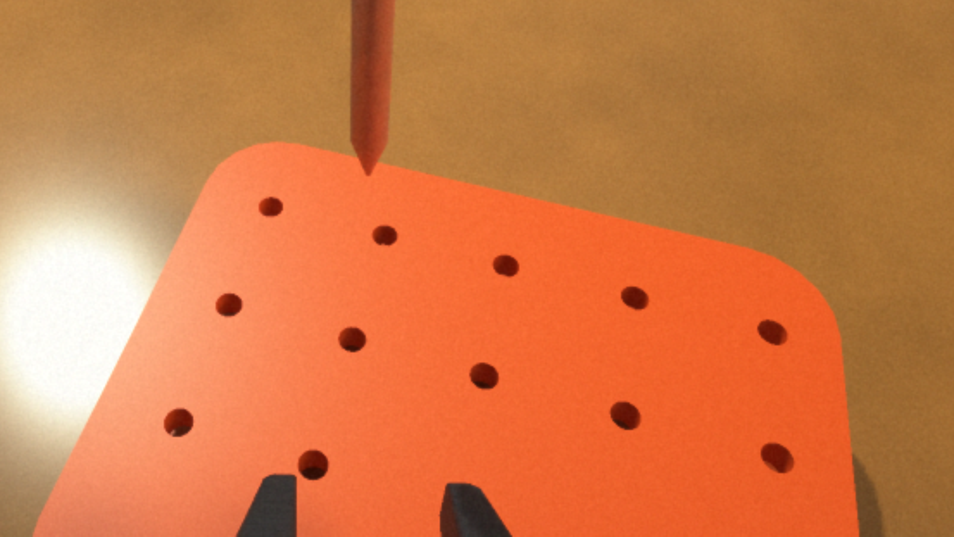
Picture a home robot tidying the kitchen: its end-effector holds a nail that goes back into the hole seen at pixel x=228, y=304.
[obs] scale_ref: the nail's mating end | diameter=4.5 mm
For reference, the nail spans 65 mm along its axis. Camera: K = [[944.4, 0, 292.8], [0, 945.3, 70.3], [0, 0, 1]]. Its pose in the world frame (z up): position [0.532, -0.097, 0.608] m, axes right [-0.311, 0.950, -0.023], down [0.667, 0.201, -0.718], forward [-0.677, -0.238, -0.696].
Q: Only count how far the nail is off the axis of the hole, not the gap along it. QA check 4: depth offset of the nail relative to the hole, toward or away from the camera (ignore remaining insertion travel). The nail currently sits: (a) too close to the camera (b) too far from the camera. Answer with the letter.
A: a
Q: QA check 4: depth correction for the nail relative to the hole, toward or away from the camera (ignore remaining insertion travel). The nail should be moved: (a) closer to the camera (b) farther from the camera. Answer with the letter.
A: b
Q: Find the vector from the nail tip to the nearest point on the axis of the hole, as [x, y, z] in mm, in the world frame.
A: [-9.4, -26.3, 0.0]
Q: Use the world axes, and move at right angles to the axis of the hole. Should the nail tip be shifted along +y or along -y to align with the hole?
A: -y
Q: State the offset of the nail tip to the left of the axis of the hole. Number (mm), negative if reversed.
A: -21
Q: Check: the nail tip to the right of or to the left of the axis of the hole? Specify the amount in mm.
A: Right, 21 mm
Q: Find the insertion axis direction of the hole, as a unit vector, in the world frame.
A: [0.00, 0.00, -1.00]
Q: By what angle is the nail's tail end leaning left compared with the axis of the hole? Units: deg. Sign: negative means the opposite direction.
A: 1
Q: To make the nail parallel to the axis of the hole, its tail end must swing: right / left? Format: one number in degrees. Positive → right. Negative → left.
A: 1
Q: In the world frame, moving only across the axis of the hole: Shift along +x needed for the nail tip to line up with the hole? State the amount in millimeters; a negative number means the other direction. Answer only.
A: -9
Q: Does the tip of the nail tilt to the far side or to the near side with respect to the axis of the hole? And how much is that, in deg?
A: Far side, 1 deg
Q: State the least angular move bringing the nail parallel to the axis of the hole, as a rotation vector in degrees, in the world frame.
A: [-1, -1, 0]
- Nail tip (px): (368, 174)
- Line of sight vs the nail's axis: 39 deg
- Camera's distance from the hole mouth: 17.4 cm
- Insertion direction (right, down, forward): [0.02, 0.72, 0.70]
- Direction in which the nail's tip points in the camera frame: [0.04, 0.71, 0.71]
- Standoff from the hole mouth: 57 mm
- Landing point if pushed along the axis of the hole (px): (357, 393)
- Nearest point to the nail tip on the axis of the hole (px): (200, 79)
